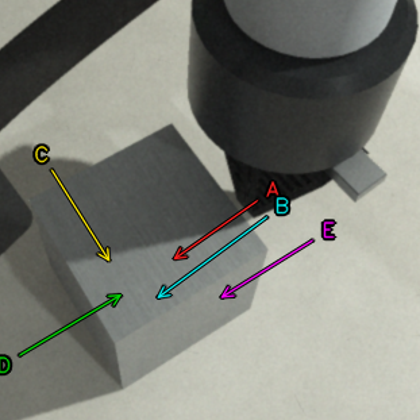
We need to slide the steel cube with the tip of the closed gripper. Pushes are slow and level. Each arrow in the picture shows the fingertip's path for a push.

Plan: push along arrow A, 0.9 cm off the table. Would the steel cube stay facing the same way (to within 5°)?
Yes.
